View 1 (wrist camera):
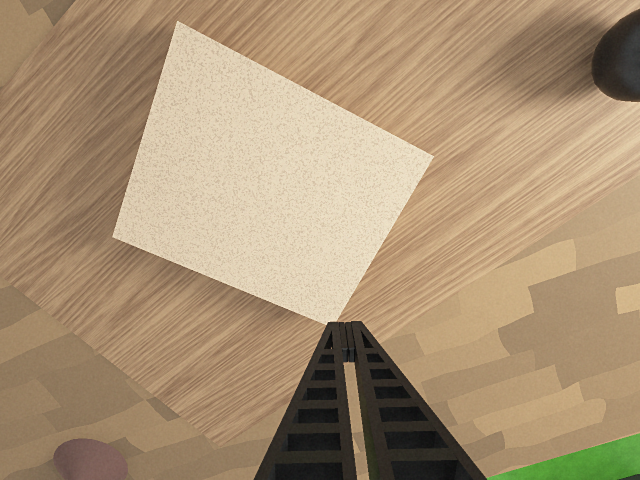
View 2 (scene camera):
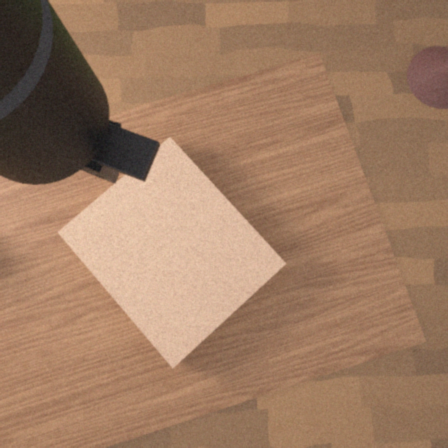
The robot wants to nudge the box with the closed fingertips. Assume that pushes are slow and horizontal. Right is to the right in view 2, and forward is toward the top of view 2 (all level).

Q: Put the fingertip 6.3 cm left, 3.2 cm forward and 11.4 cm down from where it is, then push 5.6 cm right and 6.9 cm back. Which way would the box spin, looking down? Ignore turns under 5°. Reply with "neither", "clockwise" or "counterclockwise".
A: counterclockwise
